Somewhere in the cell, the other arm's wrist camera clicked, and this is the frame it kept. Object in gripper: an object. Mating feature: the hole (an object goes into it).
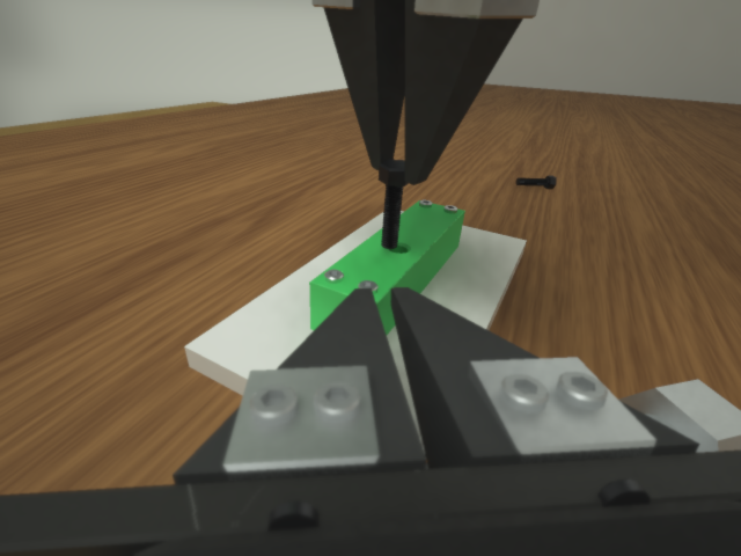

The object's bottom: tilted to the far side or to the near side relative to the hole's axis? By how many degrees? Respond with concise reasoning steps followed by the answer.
If it were straight, the object would be seen about 64° from end-on
It's seen about 59° from end-on
Its upper end leans 64 - 59 = 5° to the near side, so its bottom points to the far side
=> 5° to the far side
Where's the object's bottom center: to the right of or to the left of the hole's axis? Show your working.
Bottom at (389, 245), hole at (398, 247)
Gap along the axis ≈ 2.6 mm
Pushed straight in, it lands at (388, 251)
Its miss has a component of 9.6 px left
Scale that way ≈ 2.75 px/mm
Offset = 9.6 / 2.75 = 3.5 mm
=> left
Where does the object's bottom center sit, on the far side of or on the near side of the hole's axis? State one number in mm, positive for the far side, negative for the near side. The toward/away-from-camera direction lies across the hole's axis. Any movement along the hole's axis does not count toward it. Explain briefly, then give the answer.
Bottom at (389, 245), hole at (398, 247)
Gap along the axis ≈ 2.6 mm
Pushed straight in, it lands at (388, 251)
Its miss has a component of 5.1 px to the near side
Scale that way ≈ 1.23 px/mm
Offset = 5.1 / 1.23 = 4.1 mm
=> -4.1
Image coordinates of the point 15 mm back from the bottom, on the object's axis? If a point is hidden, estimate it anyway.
(392, 206)
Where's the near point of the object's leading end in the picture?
(388, 249)
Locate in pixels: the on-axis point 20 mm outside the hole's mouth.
(404, 195)
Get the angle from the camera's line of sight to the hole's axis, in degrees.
64
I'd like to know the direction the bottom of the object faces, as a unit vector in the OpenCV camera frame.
[-0.03, 0.81, 0.58]
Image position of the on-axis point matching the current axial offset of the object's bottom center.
(399, 241)
